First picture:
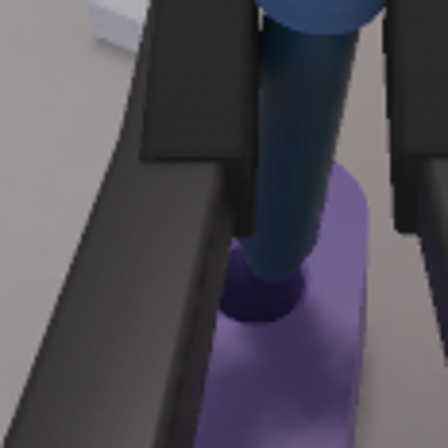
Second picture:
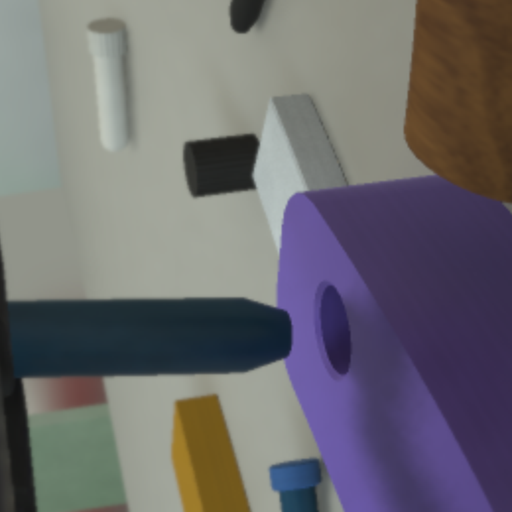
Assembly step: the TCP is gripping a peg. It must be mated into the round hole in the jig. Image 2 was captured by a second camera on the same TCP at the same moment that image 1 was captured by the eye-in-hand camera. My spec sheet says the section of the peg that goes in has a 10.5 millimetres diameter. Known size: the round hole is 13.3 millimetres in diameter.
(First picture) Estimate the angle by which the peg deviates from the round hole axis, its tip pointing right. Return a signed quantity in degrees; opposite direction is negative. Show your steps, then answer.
Tip at [272, 260]
30 mm back along its center line: [297, 111]
If it were straight, that would be at [262, 117]
The difference has a component of 35.5 px right
At about 8.69 px/mm, that's 35.5 / 8.69 = 4.1 mm
Its back end leans asin(4.1 / 30) = 8° that way, so its tip points left
Final answer: -8
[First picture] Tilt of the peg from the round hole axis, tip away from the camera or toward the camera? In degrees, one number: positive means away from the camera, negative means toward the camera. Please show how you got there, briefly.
If it were straight, the peg would be seen about 33° from end-on
It's seen about 35° from end-on
Its back end leans 35 - 33 = 2° away from the camera, so its tip points toward the camera
Final answer: -2
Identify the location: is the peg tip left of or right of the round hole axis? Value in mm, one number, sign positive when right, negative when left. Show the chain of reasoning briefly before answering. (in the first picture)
Tip at [272, 260], round hole at [256, 279]
Gap along the axis ≈ 8.5 mm
Pushed straight in, it lands at [275, 294]
Its miss has a component of 17.5 px right
Scale that way ≈ 7.26 px/mm
Offset = 17.5 / 7.26 = 2.4 mm
Final answer: 2.4
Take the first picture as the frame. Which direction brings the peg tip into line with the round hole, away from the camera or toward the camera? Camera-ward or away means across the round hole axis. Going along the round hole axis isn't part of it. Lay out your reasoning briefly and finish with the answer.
The first picture: tip at [272, 260], round hole at [256, 279]
The second picture: tip at [284, 334], round hole at [331, 331]
Let g be the gap along the axis, d the offset away from the first picture's camera, and s the offset to the right in the first picture
s ≈ 2.4 mm
In the first picture it looks 2.4 mm out along the axis: 0.54 g + 0.84 d - 0.01 s = 2.4
In the second picture it looks 6.7 mm out along the axis: 0.94 g + 0.29 d - 0.19 s = 6.7
Solving: g = 8.4 mm, d = -2.5 mm
Final answer: Away
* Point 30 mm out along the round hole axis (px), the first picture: [244, 146]
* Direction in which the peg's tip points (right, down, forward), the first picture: [-0.11, 0.66, 0.74]
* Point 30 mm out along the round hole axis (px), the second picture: [133, 362]
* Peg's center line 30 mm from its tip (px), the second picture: [73, 338]
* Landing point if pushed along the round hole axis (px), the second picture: [338, 325]
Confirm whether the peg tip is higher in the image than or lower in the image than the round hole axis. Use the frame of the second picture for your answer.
Higher
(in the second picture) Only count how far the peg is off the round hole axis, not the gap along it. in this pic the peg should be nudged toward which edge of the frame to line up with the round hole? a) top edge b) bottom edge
b
